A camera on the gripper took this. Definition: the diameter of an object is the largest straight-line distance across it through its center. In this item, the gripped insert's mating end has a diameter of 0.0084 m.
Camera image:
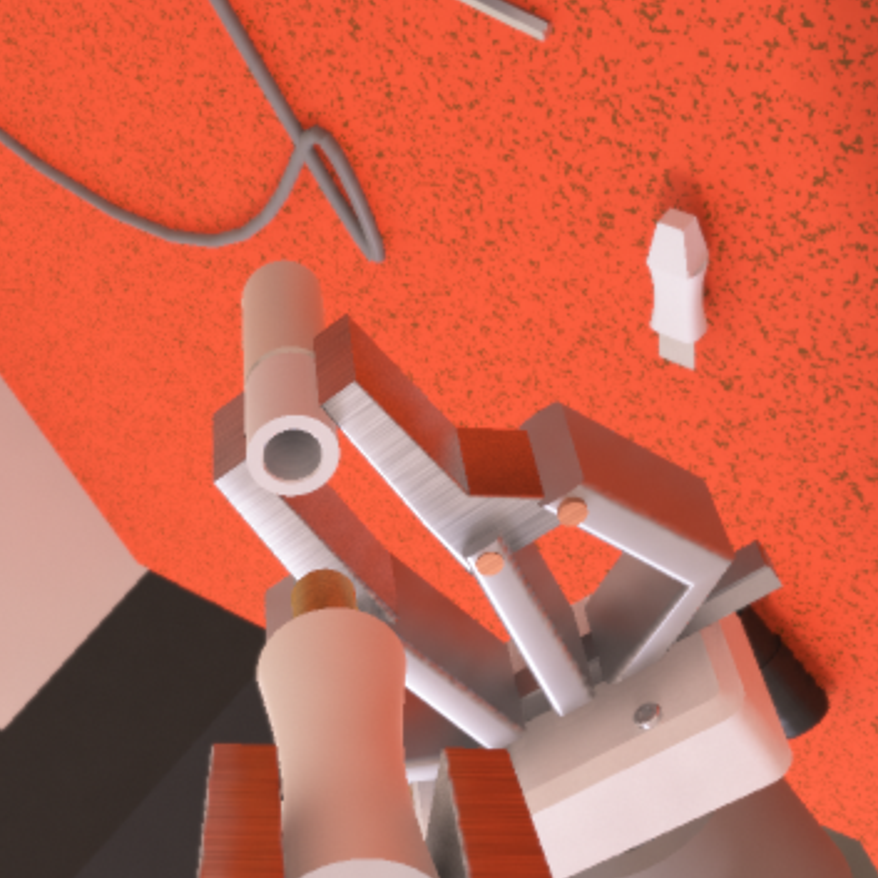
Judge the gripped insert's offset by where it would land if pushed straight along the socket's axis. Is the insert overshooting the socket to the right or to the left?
right
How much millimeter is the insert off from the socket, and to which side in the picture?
2.7 mm to the right
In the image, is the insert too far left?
No
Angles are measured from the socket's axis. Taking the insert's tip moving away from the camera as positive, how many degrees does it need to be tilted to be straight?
-6.1°
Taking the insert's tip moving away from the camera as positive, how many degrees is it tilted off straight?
6.1°
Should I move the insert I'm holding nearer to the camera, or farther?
I should move it farther.
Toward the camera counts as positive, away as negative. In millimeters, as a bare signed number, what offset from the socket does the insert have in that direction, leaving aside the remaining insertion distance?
4.7
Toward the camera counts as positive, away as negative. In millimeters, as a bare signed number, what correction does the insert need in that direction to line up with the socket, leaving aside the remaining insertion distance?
-4.7
